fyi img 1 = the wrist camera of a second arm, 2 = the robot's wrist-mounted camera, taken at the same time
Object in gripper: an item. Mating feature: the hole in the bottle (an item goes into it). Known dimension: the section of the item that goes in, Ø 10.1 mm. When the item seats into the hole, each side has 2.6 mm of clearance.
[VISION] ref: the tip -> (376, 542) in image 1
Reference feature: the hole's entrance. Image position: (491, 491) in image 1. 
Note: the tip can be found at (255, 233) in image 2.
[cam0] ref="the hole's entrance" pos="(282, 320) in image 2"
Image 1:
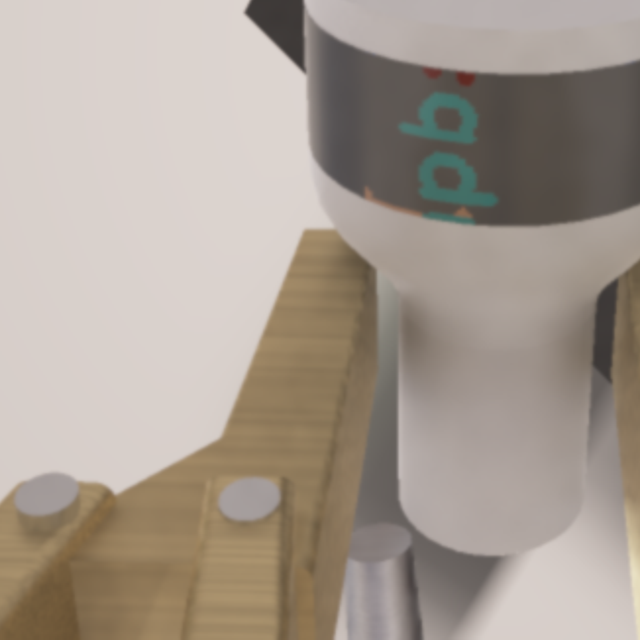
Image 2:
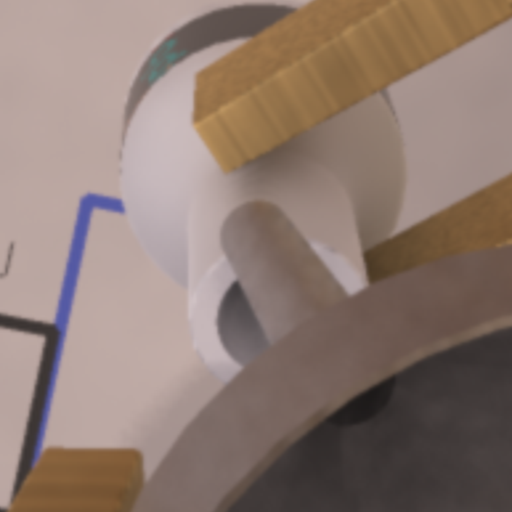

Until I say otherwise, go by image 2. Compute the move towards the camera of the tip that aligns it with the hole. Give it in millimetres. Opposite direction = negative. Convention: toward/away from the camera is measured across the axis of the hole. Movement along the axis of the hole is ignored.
-13.5
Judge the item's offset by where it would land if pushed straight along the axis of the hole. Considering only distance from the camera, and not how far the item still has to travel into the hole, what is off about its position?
It is too close to the camera
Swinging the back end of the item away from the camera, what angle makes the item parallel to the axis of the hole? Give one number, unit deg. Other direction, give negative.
-1
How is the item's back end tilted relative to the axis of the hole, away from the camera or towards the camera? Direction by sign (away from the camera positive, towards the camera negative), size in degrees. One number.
1
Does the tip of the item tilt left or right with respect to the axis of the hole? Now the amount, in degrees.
Left, 12°
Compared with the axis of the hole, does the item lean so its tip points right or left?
Left
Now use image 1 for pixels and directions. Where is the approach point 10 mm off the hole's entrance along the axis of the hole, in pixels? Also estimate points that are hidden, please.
(489, 558)
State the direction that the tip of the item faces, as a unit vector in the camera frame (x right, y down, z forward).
[-0.07, -0.98, -0.19]
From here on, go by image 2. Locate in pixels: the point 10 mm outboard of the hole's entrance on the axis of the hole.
(287, 360)
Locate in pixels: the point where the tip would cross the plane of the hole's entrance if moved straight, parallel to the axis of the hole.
(253, 217)
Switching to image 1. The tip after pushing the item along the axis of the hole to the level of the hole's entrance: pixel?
(376, 512)
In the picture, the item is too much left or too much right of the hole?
Too much left
